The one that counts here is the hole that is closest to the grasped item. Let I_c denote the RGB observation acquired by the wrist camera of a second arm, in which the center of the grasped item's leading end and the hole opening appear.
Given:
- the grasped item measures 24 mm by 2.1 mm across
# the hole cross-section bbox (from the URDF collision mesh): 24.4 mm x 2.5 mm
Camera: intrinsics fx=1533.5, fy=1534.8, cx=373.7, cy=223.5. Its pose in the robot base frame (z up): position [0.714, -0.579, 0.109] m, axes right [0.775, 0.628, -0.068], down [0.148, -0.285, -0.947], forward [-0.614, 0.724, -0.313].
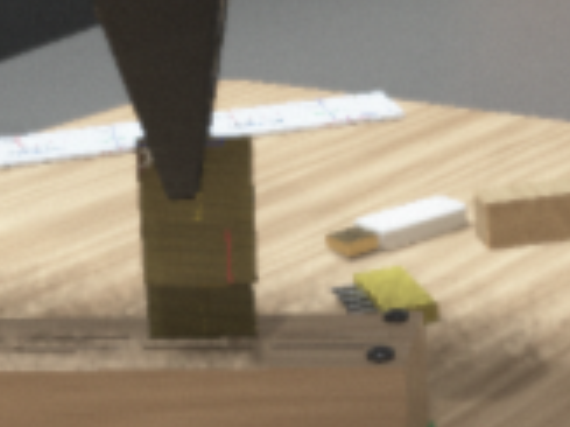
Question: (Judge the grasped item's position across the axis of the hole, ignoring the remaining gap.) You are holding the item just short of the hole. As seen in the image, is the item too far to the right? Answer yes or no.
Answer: Yes
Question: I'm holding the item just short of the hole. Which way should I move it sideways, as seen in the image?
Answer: Left.
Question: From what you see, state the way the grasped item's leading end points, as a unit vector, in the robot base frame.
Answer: [-0.02, -0.06, -1.00]
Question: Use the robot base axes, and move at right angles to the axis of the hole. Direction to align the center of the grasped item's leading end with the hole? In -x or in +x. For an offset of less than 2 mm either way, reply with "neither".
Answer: -x
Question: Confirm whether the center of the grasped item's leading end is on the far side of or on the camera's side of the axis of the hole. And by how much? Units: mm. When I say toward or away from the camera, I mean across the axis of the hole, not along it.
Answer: Unclear from this view: somewhere between 6.0 mm to the camera's side and 5.0 mm to the far side. I'd look again from closer, or from another side.
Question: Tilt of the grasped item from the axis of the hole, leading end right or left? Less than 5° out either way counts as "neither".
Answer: neither
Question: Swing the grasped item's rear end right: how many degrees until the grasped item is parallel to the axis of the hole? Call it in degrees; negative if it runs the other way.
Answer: -2.0
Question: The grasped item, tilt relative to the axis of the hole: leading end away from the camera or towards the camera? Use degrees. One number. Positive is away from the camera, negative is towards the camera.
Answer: 2.9
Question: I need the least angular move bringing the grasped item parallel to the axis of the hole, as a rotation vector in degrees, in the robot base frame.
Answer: [0, -3, 0]
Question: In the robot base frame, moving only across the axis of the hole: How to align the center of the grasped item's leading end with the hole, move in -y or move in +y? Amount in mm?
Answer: +y, 0.6 mm
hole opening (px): [195, 347]
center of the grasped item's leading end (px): [201, 283]
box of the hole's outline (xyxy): [139, 344, 252, 349]
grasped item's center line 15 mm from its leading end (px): [197, 215]
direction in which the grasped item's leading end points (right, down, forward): [0.02, 0.96, 0.28]
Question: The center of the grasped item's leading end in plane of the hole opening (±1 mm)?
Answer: no
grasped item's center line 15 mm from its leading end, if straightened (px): [195, 214]
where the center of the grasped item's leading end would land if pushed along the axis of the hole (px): [206, 350]
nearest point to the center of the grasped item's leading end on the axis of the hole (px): [189, 280]
